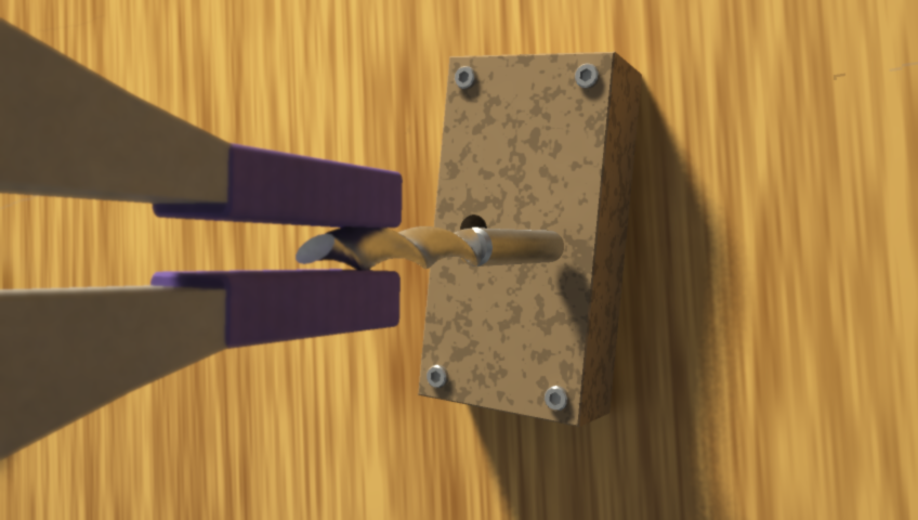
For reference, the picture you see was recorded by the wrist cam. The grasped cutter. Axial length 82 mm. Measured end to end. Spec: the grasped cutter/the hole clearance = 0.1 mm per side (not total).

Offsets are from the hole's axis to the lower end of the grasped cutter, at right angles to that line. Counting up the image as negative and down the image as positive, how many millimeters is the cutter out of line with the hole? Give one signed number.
+2 mm

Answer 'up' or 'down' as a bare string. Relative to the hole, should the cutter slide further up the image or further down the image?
up

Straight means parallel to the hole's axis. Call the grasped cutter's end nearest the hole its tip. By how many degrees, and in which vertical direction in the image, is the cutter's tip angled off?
2.7° up

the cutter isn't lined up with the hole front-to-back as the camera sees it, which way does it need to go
back, away from the camera

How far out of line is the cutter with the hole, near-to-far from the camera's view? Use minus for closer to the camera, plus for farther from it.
-21 mm

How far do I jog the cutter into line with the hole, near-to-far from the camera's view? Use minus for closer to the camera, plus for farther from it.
+21 mm
